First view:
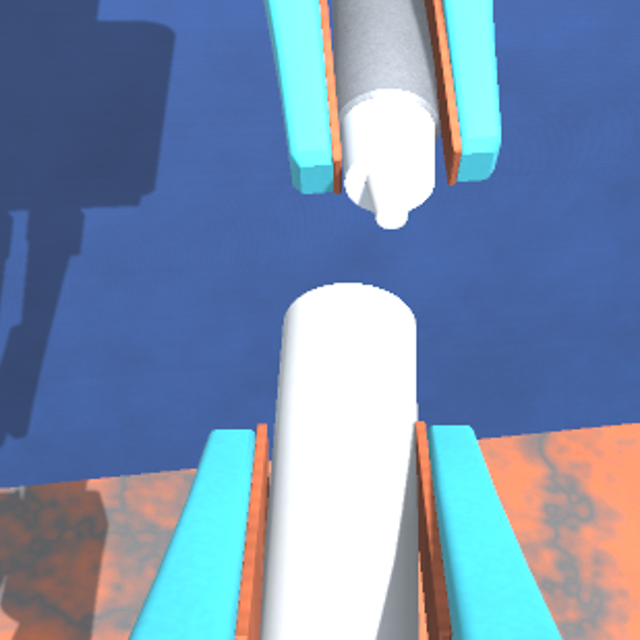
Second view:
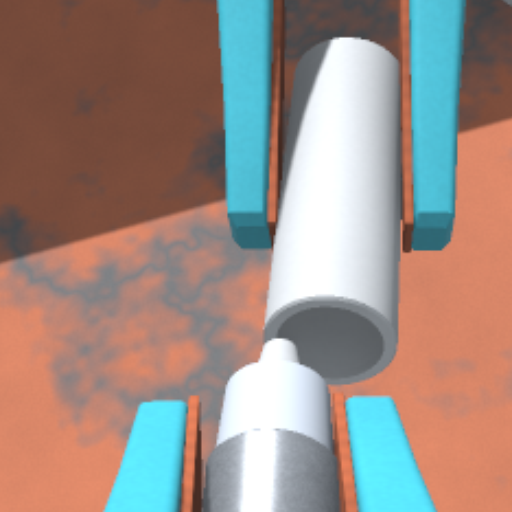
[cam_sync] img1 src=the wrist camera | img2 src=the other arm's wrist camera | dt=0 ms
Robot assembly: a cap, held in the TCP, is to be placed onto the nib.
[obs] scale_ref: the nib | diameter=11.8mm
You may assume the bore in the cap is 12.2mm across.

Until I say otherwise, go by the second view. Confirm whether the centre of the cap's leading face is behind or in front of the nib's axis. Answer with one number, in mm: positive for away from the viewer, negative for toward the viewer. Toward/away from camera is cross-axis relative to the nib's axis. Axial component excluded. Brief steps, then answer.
The second view: leading end at [329, 343], nib at [280, 349]
The first view: leading end at [349, 325], nib at [391, 218]
Let g be the gap along the axis, d the offset away from the second view's camera, and s the offset to the right in the second view
s ≈ 5.4 mm
In the second view it looks 1.0 mm out along the axis: 0.76 g - 0.65 d + 0.01 s = 1.0
In the first view it looks 12.0 mm out along the axis: 0.72 g + 0.69 d = 12.0
Solving: g = 8.5 mm, d = 8.5 mm
Final answer: 8.5

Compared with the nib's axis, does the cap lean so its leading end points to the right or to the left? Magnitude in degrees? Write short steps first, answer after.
Leading end at [329, 343]
30 mm back along its center line: [343, 163]
If it were straight, that would be at [333, 163]
The difference has a component of 10.1 px to the right
At about 7.77 px/mm, that's 10.1 / 7.77 = 1.3 mm
Its tail end leans asin(1.3 / 30) = 2° that way, so its leading end points to the left
Final answer: 2 degrees left

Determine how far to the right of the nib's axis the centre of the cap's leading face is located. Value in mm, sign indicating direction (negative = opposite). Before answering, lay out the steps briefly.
Leading end at [329, 343], nib at [280, 349]
Gap along the axis ≈ 8.4 mm
Pushed straight on, it lands at [328, 403]
Its miss has a component of 50.6 px to the right
Scale that way ≈ 9.39 px/mm
Offset = 50.6 / 9.39 = 5.4 mm
Final answer: 5.4
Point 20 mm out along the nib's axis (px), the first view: [398, 357]
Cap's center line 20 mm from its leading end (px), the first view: [344, 476]
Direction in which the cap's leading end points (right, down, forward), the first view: [0.01, -0.65, 0.76]
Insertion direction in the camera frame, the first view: [-0.03, -0.65, 0.76]
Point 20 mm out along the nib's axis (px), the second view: [286, 215]
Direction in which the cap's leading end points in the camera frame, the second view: [-0.09, 0.63, -0.77]
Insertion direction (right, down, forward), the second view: [-0.05, 0.63, -0.77]
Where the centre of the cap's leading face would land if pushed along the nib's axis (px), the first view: [348, 269]

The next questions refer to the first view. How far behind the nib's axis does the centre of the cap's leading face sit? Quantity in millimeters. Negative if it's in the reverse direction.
8.6

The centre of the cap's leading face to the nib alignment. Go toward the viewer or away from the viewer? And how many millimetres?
8.6 mm toward
